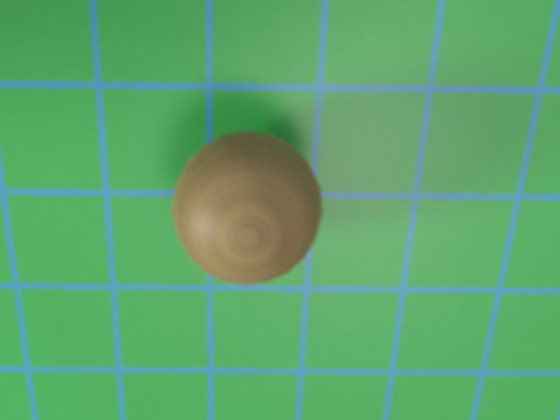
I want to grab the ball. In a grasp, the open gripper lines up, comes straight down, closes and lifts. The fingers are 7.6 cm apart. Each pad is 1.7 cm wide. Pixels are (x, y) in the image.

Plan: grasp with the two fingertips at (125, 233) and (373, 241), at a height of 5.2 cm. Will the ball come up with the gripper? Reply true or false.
false
